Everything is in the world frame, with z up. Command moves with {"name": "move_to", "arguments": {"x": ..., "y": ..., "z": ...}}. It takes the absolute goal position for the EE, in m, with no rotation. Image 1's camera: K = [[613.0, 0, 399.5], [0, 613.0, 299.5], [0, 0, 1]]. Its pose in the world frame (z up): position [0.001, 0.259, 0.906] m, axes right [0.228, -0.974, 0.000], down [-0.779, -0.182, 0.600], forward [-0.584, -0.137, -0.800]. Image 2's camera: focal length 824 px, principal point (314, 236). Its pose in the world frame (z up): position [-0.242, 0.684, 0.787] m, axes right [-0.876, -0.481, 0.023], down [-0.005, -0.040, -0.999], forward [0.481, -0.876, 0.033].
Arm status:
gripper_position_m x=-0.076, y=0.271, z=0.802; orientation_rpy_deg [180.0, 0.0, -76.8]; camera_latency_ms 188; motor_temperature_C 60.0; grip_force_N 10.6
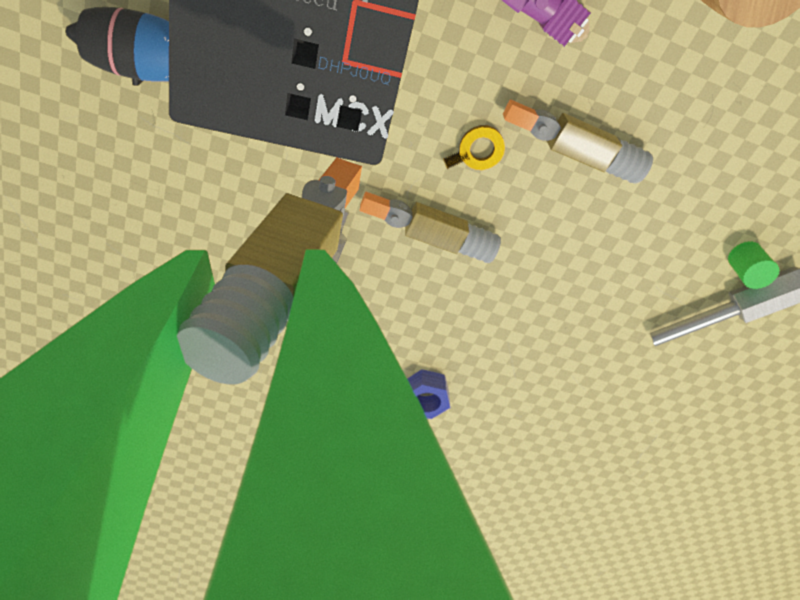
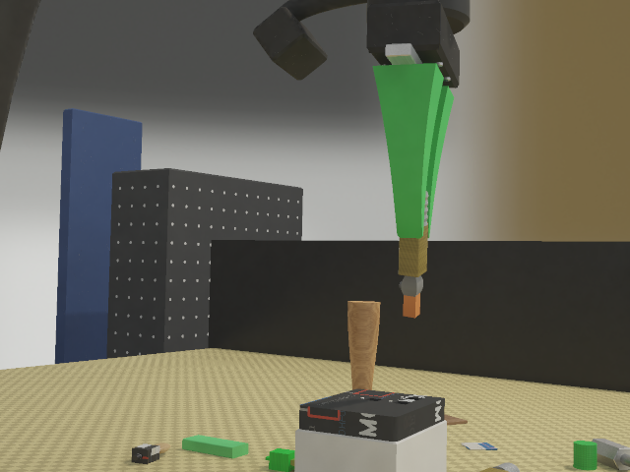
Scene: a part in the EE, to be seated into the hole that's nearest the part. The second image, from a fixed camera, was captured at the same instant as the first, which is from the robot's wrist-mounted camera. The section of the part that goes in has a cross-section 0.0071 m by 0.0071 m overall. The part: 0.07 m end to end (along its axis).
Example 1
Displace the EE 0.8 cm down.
{"name": "move_to", "arguments": {"x": -0.076, "y": 0.271, "z": 0.794}}

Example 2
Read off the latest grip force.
10.6 N
